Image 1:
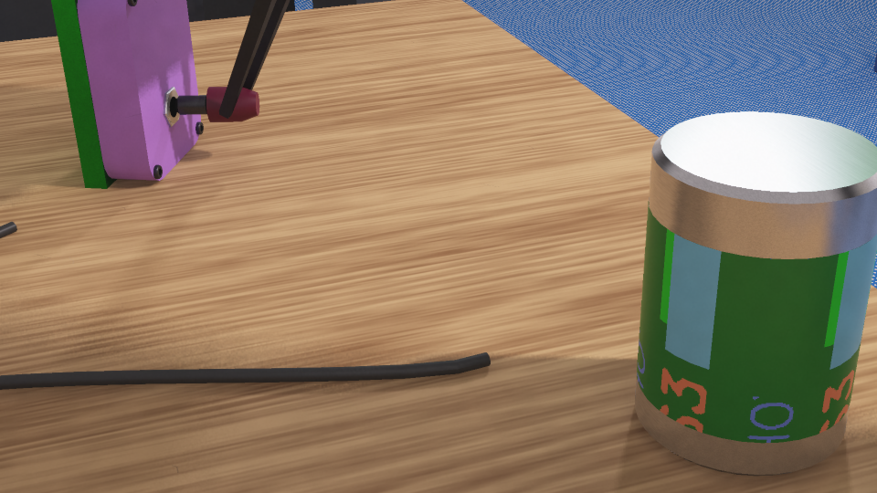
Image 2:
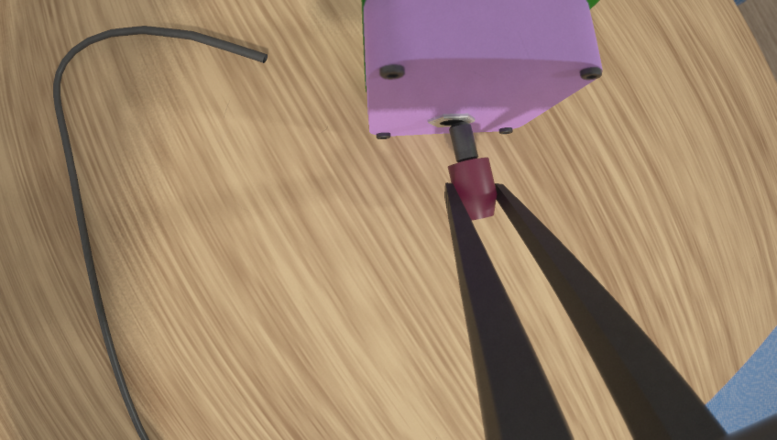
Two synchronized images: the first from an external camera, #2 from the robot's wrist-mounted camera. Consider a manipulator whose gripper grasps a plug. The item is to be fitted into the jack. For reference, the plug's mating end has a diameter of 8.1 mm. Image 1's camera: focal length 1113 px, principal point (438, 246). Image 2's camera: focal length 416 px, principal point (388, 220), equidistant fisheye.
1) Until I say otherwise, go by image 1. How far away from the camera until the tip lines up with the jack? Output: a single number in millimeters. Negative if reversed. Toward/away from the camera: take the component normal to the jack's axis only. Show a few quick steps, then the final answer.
Image 1: tip at (177, 105), jack at (173, 106)
Image 2: tip at (459, 123), jack at (451, 122)
Let g be the gap along the axis, d the offset away from image 1's camera, and s the offset downward in image 1
s ≈ -0.8 mm
In image 1 it looks 1.4 mm out along the axis: 0.93 g + 0.37 d = 1.4
In image 2 it looks 2.5 mm across the axis (right is positive): 0.84 d - 0.54 s = 2.5
Solving: g = 0.5 mm, d = 2.5 mm
Final answer: -2.5

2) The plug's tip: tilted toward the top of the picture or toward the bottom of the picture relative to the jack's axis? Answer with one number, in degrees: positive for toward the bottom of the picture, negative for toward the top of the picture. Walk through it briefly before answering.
Tip at (177, 105)
30 mm back along its center line: (248, 104)
If it were straight, that would be at (245, 107)
The difference has a component of 3.5 px toward the top of the picture
At about 2.4 px/mm, that's 3.5 / 2.4 = 1.5 mm
Its rear end leans asin(1.5 / 30) = 3° that way, so its tip points toward the bottom of the picture
Final answer: 3

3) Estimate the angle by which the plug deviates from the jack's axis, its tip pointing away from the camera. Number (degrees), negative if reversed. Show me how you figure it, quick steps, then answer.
If it were straight, the plug would be seen about 68° from end-on
It's seen about 76° from end-on
Its rear end leans 76 - 68 = 8° further from the camera, so its tip points nearer to the camera
Final answer: -8

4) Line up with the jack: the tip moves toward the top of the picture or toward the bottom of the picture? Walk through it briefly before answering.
Tip at (177, 105), jack at (173, 106)
Gap along the axis ≈ 0.6 mm
Pushed straight in, it lands at (175, 105)
Its miss has a component of 1.8 px toward the top of the picture
Scale that way ≈ 2.39 px/mm
Offset = 1.8 / 2.39 = 0.8 mm
Final answer: down
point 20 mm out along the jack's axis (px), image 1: (219, 108)
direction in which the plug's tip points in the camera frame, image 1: [-1.00, 0.02, 0.02]
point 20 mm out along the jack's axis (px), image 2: (456, 178)
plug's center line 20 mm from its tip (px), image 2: (471, 178)
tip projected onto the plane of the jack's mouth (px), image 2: (458, 122)

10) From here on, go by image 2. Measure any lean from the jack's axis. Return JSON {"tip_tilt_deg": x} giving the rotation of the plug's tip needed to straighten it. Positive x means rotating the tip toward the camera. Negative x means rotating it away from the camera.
{"tip_tilt_deg": -2}

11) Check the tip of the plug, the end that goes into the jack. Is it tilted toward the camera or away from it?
Toward the camera
